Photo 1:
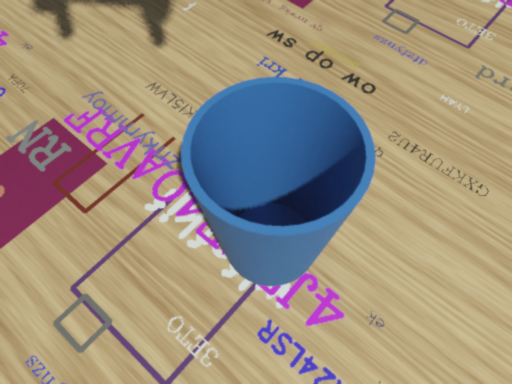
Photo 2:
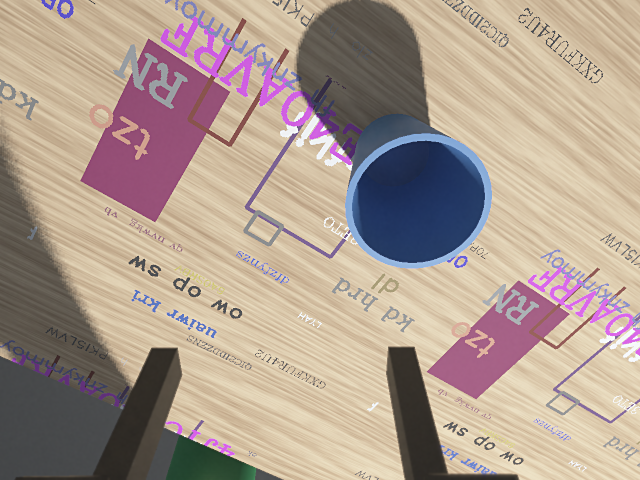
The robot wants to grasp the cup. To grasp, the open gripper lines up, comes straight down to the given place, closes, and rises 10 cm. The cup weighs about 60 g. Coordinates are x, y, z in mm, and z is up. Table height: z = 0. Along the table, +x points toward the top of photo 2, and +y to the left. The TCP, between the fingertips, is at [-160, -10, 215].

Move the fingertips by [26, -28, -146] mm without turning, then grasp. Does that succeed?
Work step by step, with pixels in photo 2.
Open fingertips: [299, 128] and [409, 128]
Their height above the table: 69 mm
Way in: a finger hits the cup at [431, 134].
Answer: No

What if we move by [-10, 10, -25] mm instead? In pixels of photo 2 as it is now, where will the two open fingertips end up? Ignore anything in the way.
[173, 334] and [346, 333]

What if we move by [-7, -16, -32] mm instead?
[254, 312] and [421, 311]

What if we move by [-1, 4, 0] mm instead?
[167, 364] and [373, 362]
